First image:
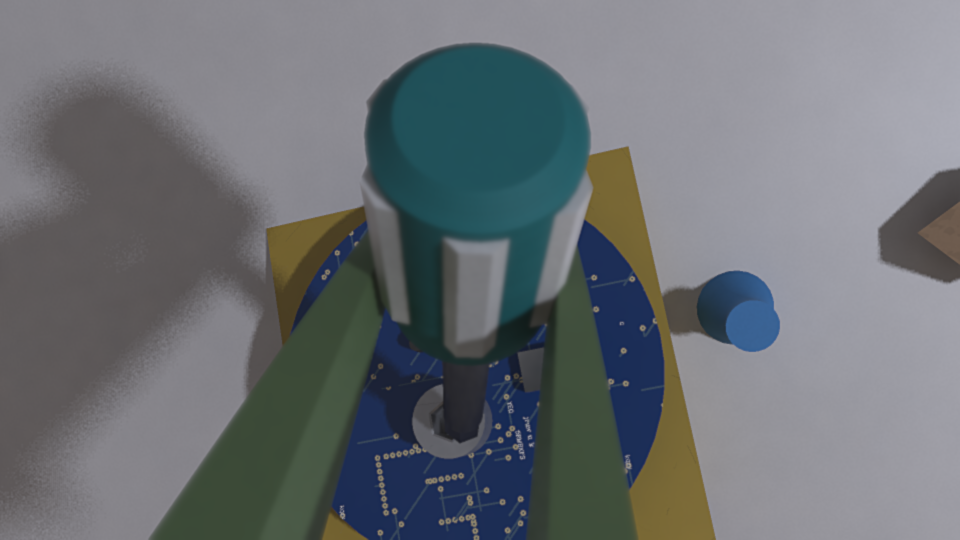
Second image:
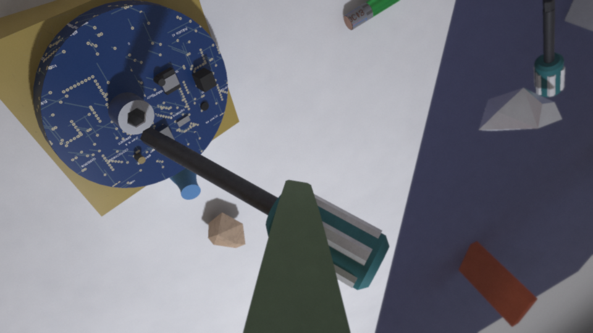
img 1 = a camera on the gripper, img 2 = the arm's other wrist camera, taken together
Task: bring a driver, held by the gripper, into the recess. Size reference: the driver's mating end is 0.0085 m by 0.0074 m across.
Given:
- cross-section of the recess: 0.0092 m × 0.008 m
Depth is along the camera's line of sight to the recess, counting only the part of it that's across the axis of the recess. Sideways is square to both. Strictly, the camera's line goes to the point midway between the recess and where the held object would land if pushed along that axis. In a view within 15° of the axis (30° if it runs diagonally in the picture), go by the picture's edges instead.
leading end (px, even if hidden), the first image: (462, 425)
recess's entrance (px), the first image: (448, 420)
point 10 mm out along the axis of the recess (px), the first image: (439, 421)
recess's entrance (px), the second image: (136, 117)
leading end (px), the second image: (146, 134)
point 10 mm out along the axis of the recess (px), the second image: (146, 125)
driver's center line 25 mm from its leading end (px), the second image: (187, 158)
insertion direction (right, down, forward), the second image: [-0.70, -0.44, 0.57]
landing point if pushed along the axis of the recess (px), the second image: (137, 127)
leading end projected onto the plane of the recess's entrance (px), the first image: (469, 425)
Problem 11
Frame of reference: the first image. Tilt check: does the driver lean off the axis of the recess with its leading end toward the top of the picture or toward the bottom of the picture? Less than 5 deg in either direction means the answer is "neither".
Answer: down
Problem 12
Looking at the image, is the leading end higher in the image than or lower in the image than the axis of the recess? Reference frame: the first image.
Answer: lower
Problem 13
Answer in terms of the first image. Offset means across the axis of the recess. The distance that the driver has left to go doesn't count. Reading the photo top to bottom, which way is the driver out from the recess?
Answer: Toward the bottom
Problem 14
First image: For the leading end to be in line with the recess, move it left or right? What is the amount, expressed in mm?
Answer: 5.1 mm left
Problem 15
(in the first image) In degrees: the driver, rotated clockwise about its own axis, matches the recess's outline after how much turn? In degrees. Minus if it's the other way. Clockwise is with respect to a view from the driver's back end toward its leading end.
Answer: -17
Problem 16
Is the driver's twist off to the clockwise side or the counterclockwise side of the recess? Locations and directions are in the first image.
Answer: clockwise
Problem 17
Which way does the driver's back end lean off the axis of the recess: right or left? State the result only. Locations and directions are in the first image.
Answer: right
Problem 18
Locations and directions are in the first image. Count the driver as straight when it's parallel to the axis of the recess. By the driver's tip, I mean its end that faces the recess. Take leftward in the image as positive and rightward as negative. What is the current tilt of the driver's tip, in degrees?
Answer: 11°
